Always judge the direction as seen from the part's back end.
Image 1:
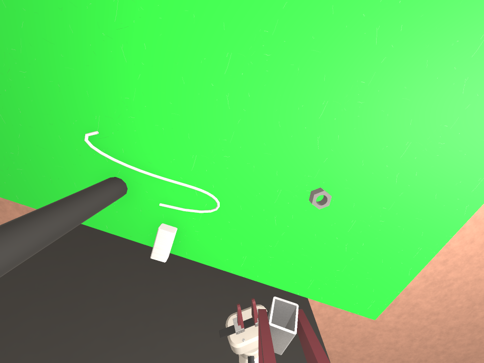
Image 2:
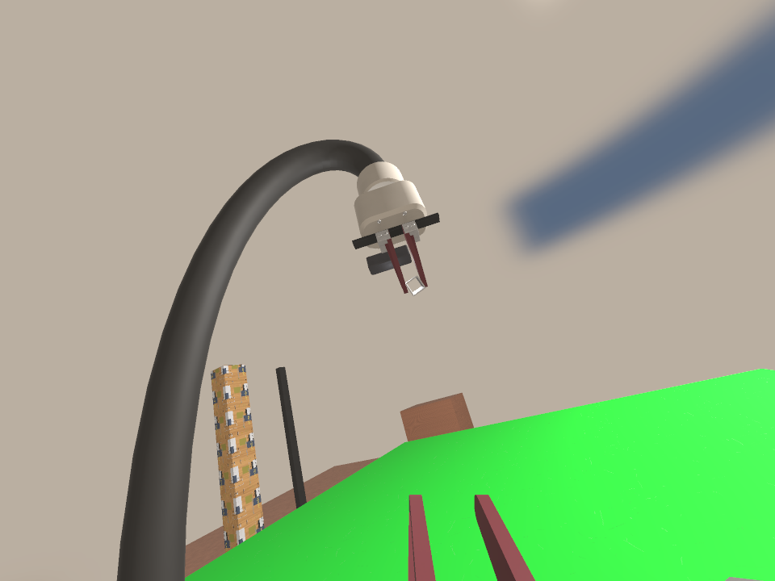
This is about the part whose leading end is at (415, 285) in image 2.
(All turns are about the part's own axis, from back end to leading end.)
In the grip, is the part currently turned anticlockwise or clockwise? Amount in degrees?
17° clockwise
